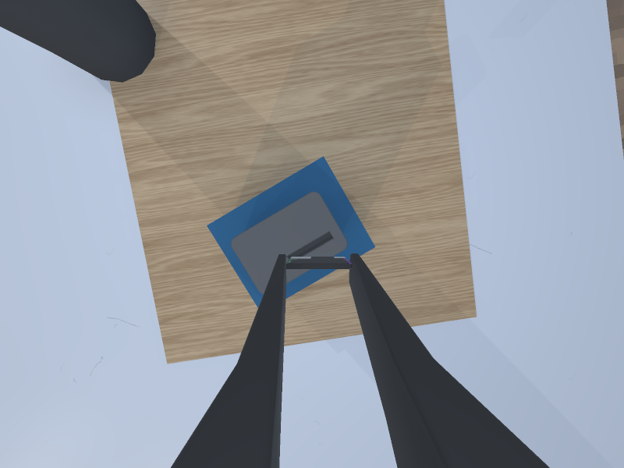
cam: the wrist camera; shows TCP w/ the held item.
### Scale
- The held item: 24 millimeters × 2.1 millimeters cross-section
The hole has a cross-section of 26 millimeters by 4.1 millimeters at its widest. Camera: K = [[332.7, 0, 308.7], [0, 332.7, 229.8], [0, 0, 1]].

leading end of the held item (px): (317,258)
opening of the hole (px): (310,247)
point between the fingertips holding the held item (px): (318,267)
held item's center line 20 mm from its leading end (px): (318,263)
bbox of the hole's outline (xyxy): [287, 231, 333, 262]
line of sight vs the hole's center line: 8.7°
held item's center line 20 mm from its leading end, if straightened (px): (320,268)
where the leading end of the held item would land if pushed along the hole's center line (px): (316,250)
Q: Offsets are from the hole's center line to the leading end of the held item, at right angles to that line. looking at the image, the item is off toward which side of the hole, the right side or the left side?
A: the right side
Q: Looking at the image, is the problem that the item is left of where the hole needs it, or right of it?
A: It's right of it.
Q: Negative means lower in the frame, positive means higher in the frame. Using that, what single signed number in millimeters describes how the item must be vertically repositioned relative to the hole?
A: +1.8 mm
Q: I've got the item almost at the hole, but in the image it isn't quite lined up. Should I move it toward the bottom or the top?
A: top
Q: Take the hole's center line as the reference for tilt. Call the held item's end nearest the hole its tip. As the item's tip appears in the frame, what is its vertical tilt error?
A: Tip tilted down
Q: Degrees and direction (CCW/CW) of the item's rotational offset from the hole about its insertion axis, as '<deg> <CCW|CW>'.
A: 30.3 CW
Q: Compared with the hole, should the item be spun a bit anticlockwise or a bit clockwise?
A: anticlockwise
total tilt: 6.2°
